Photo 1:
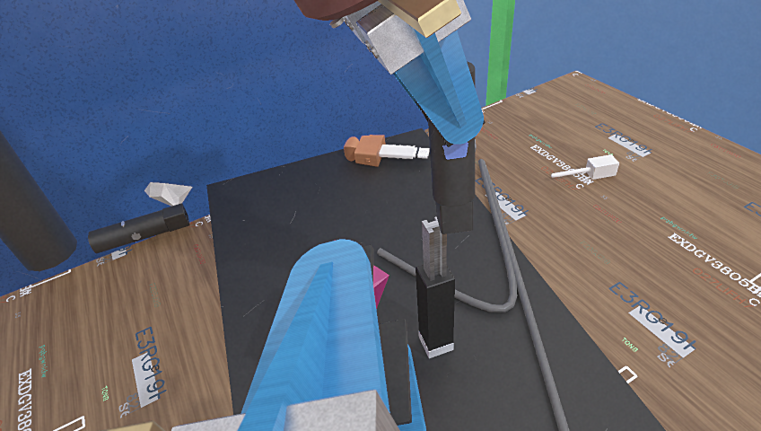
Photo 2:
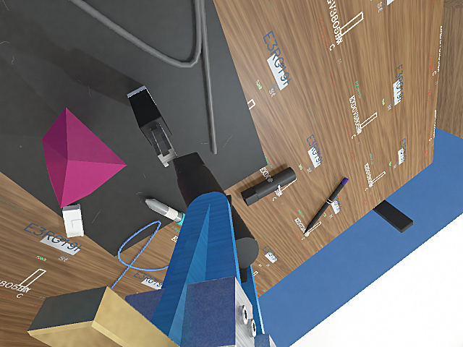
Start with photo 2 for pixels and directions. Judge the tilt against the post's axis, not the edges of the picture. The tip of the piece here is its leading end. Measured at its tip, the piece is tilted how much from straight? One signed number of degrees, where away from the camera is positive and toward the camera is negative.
+6°

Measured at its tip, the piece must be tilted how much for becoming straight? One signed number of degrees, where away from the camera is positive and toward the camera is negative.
-6°

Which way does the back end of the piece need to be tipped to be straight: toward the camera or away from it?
The back end needs to be tipped away from the camera.

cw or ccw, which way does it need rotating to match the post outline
ccw

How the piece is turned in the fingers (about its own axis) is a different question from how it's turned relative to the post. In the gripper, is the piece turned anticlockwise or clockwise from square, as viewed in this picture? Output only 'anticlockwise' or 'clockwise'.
clockwise

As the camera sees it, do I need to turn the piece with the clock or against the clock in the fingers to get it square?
against

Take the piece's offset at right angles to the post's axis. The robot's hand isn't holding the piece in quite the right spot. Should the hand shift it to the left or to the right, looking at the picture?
It should shift it to the left.

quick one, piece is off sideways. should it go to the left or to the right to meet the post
to the left

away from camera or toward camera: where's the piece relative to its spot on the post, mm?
away from camera, 8.3 mm

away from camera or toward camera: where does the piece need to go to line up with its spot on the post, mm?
toward camera, 8.3 mm

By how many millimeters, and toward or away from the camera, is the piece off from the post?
8.3 mm away from the camera.
